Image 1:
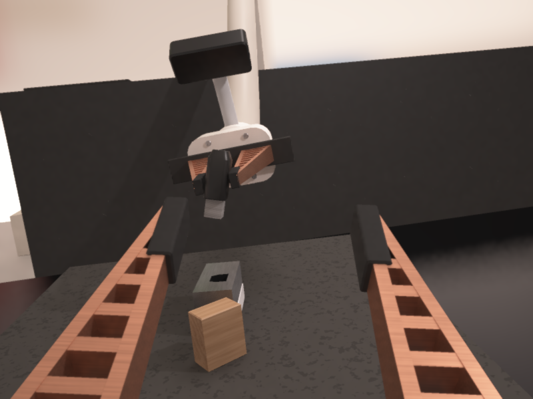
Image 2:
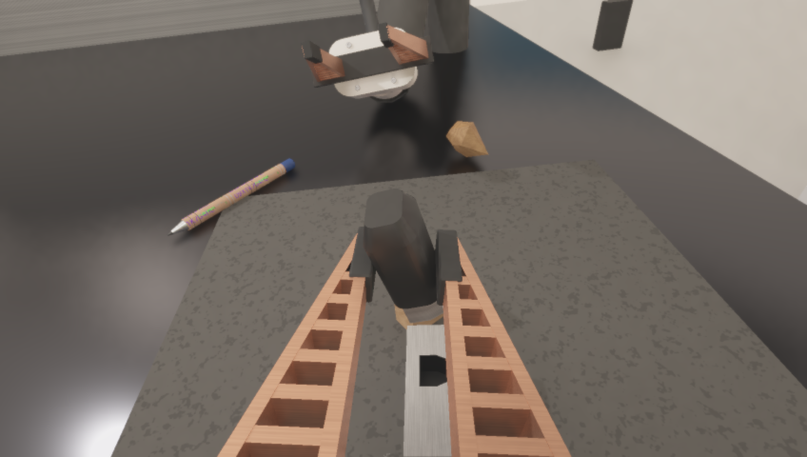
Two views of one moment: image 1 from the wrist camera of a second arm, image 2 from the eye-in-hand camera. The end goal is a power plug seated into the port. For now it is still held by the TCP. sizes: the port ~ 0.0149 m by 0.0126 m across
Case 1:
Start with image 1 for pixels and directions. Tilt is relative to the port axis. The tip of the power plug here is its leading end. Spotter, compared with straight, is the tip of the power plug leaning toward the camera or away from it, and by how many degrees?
Toward the camera, 4°
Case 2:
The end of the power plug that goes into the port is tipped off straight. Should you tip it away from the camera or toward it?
away
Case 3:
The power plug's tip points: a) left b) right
a
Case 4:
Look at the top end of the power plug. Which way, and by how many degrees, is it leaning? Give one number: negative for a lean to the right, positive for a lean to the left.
-13°
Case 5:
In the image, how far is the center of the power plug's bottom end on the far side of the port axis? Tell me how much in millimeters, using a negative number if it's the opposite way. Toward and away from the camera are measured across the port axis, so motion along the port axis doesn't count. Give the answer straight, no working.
+1.5
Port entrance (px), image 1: (218, 278)
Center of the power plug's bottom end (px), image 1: (213, 216)
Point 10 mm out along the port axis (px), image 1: (217, 264)
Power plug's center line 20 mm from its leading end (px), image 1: (216, 188)
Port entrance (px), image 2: (433, 370)
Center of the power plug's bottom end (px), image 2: (426, 303)
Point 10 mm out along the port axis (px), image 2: (433, 356)
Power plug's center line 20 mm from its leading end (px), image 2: (411, 268)
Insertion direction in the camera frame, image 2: [0.07, 0.78, 0.63]
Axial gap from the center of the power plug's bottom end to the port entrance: 45.3 mm
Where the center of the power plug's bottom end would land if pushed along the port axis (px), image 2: (430, 373)
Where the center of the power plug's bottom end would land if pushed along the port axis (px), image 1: (221, 277)
